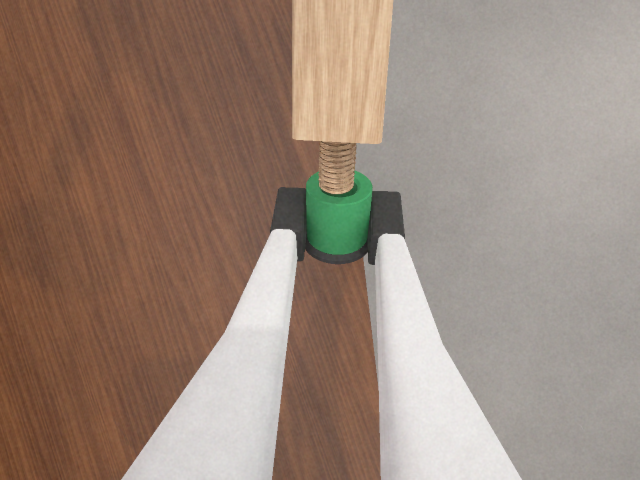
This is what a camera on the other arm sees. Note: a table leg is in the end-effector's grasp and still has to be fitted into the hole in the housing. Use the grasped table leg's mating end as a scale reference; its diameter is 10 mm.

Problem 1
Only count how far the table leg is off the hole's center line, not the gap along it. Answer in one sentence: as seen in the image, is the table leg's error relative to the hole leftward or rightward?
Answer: Its error is leftward.
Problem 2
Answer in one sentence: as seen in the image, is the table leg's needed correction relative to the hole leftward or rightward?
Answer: Its needed correction is rightward.
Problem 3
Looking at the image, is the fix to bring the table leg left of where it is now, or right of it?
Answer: The fix is to bring it right.
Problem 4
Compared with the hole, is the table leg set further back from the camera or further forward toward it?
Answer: Further forward
